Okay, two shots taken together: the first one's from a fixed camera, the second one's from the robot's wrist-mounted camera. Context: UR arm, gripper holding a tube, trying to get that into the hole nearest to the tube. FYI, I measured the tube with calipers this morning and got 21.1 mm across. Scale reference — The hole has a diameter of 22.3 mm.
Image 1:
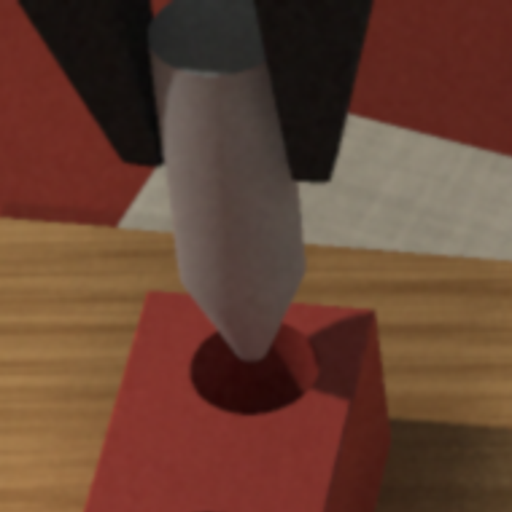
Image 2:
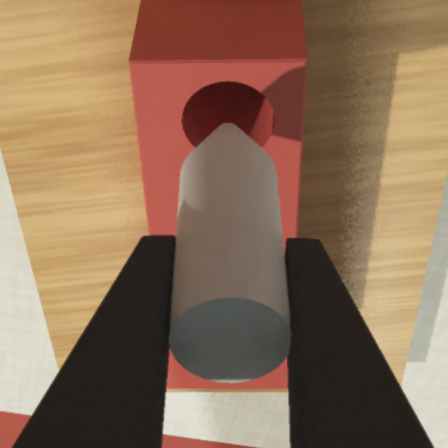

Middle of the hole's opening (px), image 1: [254, 367]
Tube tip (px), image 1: [251, 350]
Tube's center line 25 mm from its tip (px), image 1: [239, 239]
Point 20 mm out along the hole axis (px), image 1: [240, 284]
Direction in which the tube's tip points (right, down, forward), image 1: [-0.03, 0.60, 0.80]
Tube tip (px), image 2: [228, 132]
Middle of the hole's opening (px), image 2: [228, 121]
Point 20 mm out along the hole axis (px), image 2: [226, 173]
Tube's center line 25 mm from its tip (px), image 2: [228, 195]
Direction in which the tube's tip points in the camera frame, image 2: [0.00, -0.65, 0.76]
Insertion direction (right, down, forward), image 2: [0.02, -0.69, 0.72]
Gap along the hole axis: 4.2 mm
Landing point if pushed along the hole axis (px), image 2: [228, 122]
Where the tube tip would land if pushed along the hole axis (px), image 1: [254, 367]

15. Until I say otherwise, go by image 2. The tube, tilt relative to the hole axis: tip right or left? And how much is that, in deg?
1 degree left

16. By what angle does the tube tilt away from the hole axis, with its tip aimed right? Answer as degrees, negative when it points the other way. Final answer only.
-1

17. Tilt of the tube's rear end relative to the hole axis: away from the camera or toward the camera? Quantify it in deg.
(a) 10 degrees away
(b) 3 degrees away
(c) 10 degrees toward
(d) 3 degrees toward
d

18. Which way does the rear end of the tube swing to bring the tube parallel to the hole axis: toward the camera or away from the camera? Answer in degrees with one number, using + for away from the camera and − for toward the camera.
+3
